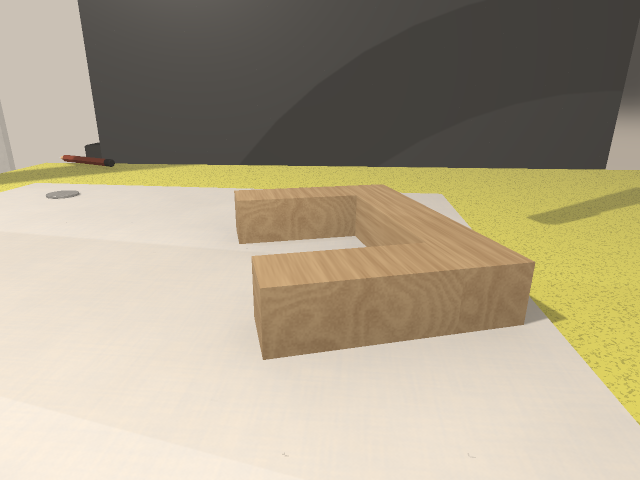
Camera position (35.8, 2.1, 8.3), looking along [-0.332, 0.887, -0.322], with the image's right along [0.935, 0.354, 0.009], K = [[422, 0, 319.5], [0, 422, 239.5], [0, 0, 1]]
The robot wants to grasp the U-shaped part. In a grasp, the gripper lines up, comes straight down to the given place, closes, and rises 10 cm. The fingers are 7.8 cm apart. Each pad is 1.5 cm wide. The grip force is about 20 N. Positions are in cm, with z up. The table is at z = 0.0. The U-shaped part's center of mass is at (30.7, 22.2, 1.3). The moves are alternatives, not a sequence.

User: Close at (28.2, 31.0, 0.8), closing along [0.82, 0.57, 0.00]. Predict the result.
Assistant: The fingers miss it, and close on air.

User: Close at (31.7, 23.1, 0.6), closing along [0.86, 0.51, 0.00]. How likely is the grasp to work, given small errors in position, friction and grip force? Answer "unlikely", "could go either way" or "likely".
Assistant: likely

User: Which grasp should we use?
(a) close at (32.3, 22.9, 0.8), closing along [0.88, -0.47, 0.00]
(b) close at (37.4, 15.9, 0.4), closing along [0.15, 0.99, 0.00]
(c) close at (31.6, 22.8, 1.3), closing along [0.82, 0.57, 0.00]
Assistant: (c)

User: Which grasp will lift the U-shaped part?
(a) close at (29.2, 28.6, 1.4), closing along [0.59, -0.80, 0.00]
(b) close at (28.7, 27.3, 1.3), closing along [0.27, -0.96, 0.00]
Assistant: (b)

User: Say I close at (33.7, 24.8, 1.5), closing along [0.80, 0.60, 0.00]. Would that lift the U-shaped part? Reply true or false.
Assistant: true

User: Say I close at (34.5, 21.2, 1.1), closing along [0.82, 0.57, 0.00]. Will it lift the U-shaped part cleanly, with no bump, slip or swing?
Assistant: Yes

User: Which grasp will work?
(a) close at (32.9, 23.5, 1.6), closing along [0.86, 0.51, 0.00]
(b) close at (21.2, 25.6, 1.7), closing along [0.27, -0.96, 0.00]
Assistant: (a)
